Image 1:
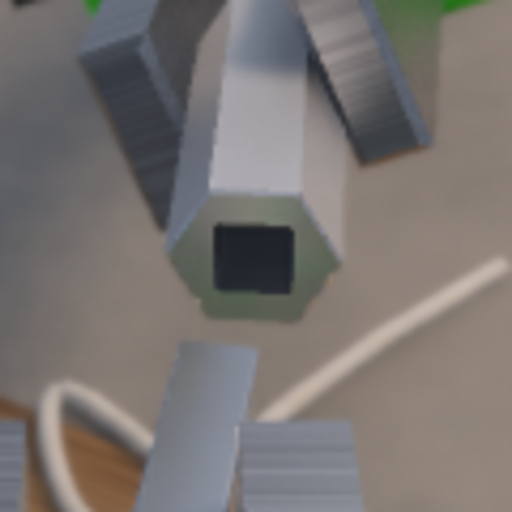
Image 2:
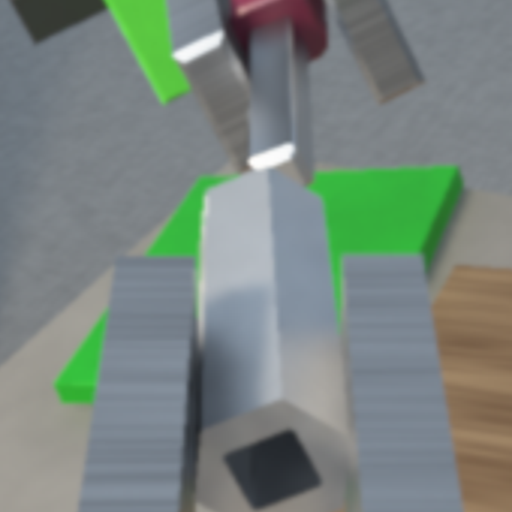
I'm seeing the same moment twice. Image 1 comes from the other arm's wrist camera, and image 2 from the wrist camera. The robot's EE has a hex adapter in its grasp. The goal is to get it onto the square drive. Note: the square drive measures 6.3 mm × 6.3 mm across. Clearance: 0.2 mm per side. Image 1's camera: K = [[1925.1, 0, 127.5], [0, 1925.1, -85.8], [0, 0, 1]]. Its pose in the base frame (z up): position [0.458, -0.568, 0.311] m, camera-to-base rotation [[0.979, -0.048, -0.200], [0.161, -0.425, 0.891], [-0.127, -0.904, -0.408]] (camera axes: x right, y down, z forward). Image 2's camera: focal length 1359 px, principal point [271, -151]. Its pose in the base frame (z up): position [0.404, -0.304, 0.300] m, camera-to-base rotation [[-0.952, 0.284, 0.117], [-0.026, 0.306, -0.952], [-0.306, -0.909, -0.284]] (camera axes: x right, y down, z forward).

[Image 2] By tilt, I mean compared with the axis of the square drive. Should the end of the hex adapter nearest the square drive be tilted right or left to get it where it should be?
right
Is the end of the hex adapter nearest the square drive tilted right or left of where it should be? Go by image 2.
left
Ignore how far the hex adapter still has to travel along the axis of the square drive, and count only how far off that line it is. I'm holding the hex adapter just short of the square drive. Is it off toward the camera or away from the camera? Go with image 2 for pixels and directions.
It's off toward the camera.
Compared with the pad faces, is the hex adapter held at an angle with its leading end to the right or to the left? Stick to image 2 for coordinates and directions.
Left
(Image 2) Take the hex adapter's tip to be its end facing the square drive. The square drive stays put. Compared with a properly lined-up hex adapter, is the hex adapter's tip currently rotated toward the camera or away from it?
The tip is rotated 5° away from the camera.
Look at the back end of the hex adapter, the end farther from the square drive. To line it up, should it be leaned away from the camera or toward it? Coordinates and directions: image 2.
Away
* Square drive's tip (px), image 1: [220, 371]
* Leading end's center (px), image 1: [253, 259]
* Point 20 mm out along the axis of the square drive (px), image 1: [249, 245]
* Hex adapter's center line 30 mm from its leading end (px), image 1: [268, 84]
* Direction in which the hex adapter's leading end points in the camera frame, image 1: [-0.11, 0.40, -0.91]
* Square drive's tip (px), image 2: [281, 177]
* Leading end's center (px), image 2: [260, 221]
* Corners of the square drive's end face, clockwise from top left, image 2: [252, 168], [292, 153], [310, 185], [271, 200]
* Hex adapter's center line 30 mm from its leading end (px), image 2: [270, 409]
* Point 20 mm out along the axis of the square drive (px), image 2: [284, 292]
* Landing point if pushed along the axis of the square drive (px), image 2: [261, 158]
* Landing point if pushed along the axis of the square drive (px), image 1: [236, 334]
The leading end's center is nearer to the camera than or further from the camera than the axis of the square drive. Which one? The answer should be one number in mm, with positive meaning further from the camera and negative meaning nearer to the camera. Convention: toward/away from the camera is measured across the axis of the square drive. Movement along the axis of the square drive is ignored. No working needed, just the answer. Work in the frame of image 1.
-4
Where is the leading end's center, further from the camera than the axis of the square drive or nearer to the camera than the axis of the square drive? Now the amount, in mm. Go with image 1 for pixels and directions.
Nearer, 4 mm
